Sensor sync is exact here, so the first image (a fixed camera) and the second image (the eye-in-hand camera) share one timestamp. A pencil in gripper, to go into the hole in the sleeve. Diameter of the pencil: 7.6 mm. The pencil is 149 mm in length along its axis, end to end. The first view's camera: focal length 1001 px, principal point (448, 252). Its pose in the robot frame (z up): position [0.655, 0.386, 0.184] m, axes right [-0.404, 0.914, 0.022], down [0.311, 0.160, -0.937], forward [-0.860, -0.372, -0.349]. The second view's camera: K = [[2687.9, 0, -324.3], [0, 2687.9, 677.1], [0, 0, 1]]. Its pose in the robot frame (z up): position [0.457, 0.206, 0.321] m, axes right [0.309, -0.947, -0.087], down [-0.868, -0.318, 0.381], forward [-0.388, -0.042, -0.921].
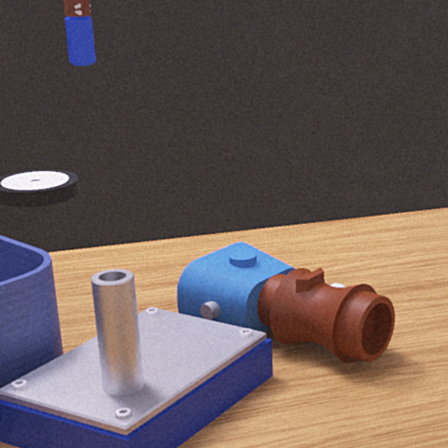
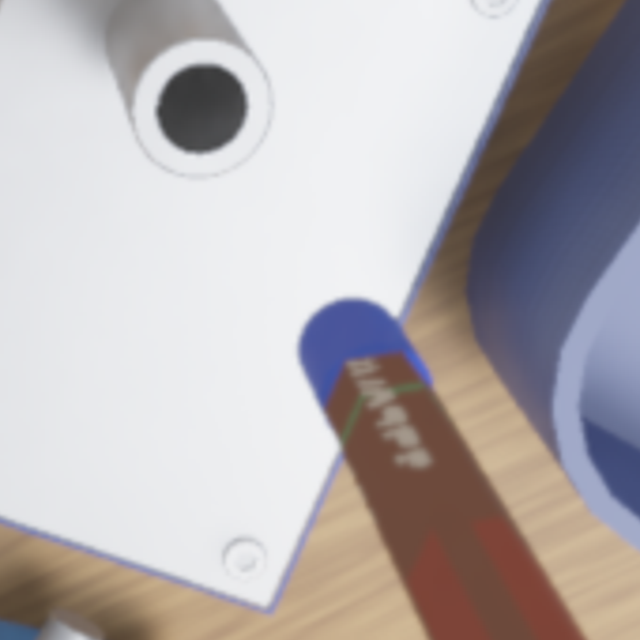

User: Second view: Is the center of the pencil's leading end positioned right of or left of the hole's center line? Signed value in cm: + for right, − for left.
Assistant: 0.4

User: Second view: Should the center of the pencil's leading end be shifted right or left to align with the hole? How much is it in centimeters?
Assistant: 0.4 cm left

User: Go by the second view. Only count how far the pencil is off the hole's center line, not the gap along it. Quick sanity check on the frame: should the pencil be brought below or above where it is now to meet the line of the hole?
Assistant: Above

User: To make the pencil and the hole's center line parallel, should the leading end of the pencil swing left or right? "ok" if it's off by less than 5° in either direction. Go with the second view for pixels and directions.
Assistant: ok

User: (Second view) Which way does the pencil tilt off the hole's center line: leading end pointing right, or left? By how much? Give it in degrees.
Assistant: 0°
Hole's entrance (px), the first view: (112, 276)
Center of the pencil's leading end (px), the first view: (83, 64)
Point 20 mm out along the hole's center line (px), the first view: (106, 218)
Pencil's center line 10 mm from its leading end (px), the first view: (79, 31)
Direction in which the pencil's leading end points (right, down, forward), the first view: [-0.02, 0.94, 0.35]
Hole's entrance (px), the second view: (202, 108)
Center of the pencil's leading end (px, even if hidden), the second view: (347, 343)
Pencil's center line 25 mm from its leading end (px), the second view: (403, 447)
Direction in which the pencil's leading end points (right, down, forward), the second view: [0.09, -0.38, 0.92]
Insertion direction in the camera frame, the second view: [0.09, -0.38, 0.92]
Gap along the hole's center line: 6.8 cm
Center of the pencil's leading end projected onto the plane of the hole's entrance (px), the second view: (245, 153)
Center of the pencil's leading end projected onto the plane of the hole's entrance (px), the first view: (104, 270)
